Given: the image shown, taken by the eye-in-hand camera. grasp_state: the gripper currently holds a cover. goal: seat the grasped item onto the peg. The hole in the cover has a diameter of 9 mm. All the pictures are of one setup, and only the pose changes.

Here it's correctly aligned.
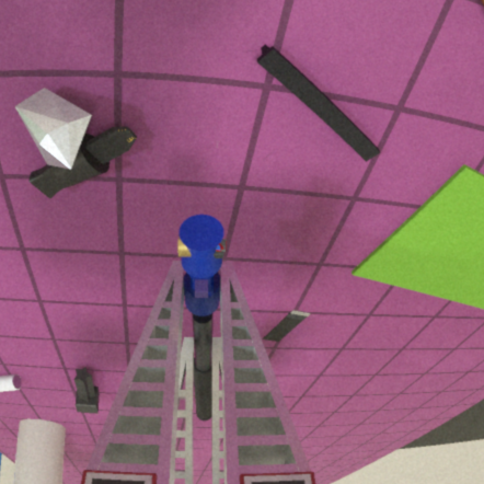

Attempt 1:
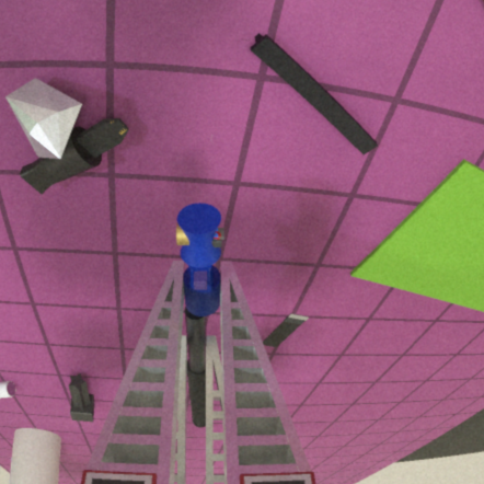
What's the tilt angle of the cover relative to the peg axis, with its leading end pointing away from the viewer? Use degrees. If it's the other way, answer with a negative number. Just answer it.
-6
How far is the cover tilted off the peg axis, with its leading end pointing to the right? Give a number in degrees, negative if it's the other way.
1
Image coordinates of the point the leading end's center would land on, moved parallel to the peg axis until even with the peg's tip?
[202, 309]

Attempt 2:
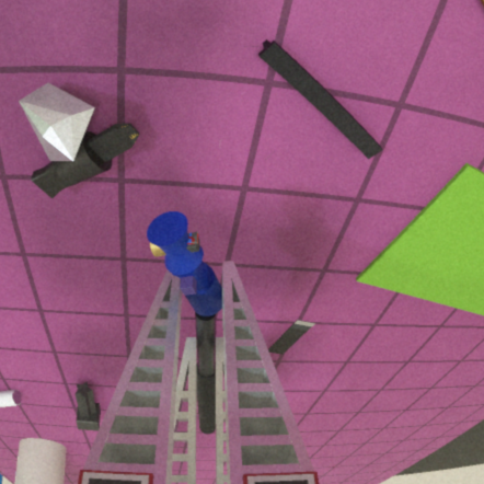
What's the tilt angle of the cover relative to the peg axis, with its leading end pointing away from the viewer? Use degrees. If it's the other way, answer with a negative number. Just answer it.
-1
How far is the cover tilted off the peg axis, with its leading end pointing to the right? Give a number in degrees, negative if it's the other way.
17
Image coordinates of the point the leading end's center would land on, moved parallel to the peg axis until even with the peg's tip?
[209, 311]

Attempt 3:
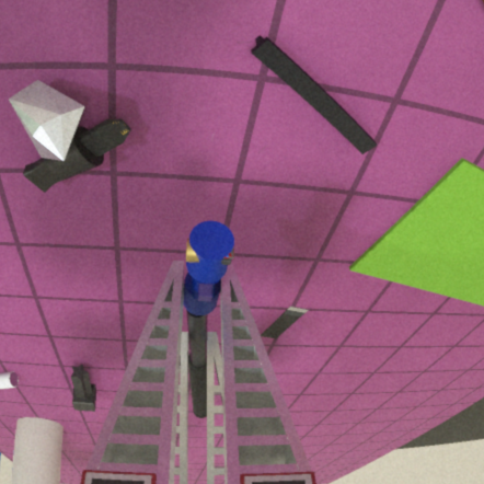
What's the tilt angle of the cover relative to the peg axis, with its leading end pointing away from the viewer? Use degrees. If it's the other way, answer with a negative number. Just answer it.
4
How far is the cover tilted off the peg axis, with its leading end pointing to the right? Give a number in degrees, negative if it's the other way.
-5
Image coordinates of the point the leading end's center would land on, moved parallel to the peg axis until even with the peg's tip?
[200, 309]

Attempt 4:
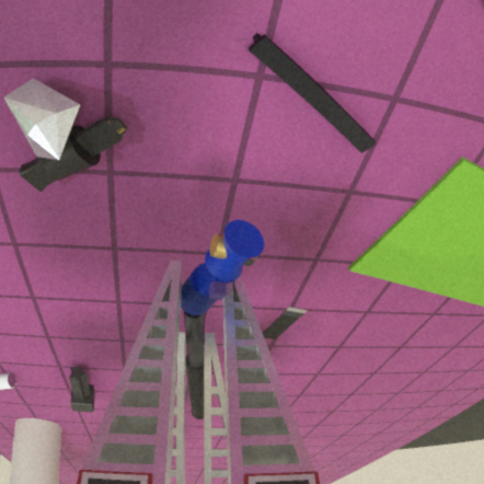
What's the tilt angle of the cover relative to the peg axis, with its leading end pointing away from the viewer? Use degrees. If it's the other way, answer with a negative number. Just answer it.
2
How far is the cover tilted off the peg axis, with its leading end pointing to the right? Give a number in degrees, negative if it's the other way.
-22
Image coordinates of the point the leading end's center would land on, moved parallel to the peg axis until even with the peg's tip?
[194, 308]

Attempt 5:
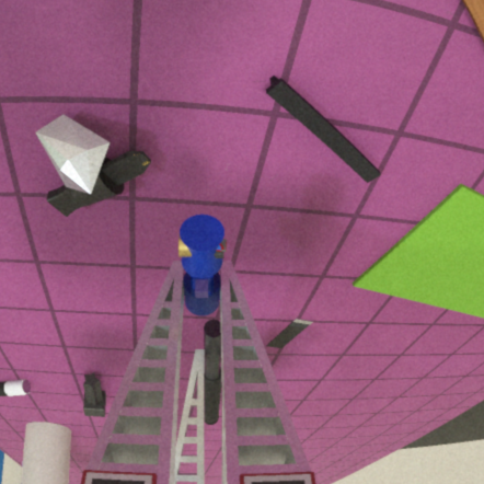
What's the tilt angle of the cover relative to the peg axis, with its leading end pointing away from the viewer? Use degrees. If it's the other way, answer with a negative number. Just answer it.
0
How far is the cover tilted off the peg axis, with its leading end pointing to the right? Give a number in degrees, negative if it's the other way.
0
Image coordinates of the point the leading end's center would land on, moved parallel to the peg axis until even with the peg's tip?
[202, 328]

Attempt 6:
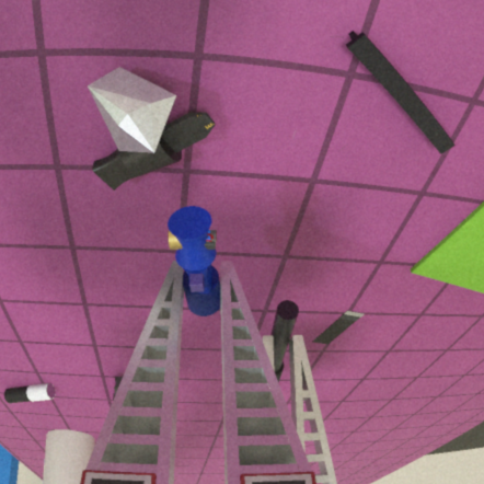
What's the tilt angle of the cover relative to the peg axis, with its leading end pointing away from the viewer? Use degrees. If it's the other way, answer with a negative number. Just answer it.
-4
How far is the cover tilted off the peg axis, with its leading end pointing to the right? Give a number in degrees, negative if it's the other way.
5
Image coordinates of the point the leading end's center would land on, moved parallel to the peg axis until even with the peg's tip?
[204, 303]

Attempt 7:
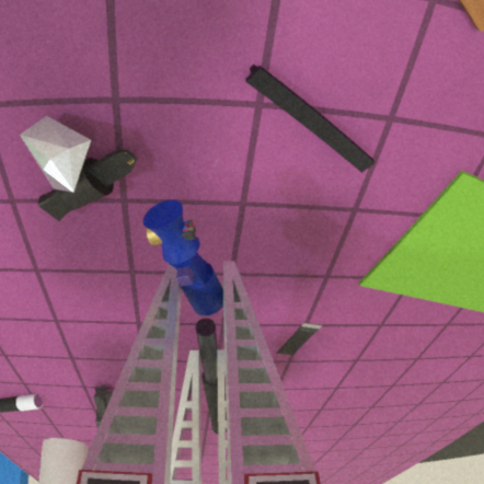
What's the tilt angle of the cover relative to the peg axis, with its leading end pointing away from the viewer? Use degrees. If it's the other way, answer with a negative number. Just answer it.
-13
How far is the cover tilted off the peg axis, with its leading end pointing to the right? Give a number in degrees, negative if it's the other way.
15
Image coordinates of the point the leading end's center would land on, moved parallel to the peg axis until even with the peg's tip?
[212, 328]
